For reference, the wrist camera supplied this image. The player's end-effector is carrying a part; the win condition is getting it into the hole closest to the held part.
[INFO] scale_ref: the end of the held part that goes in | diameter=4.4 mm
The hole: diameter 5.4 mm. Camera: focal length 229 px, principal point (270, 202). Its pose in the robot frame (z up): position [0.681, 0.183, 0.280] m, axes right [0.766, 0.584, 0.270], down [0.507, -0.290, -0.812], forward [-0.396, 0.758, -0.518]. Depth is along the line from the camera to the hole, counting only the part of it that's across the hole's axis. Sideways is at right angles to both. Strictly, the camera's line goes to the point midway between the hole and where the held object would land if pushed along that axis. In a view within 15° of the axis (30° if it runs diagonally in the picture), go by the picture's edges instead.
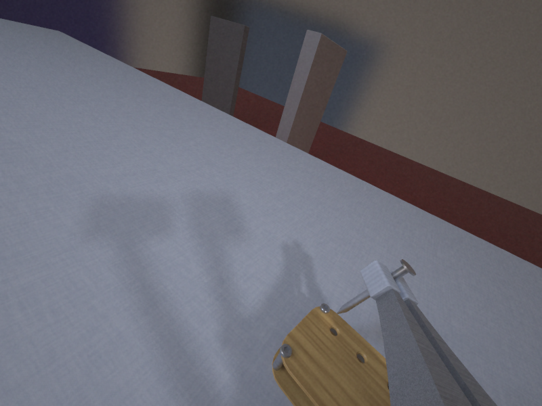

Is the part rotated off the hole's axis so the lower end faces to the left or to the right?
left
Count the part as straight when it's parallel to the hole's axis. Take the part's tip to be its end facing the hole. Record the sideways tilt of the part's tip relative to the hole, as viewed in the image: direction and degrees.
Left, 15°
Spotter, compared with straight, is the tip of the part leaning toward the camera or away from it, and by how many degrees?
Toward the camera, 15°
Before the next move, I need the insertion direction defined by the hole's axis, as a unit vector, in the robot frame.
[0.00, 0.00, -1.00]
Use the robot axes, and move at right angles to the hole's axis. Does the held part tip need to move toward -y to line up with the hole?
yes
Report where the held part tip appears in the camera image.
(337, 313)
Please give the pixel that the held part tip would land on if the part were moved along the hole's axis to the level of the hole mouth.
(329, 323)
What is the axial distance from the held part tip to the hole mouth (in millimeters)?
12.1 mm
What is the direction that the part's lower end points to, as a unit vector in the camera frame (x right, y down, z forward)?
[-0.60, 0.68, 0.42]
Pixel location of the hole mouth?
(334, 330)
